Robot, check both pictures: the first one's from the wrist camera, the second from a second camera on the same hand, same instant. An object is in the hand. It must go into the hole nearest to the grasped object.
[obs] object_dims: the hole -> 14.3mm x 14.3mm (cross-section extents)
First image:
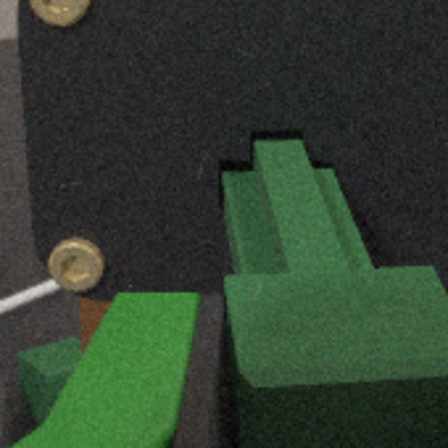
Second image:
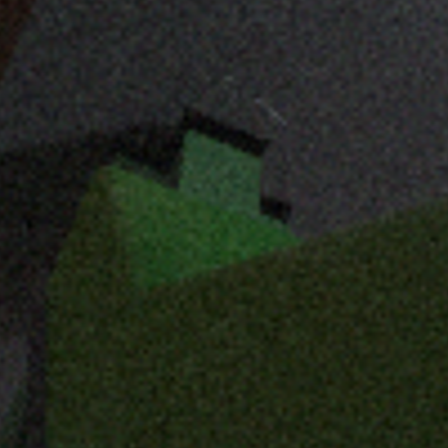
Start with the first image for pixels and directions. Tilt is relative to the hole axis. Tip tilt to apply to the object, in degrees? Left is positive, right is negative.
-7°

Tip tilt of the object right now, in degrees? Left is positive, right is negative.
+7°

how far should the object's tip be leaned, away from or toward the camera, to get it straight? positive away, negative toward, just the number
+4°
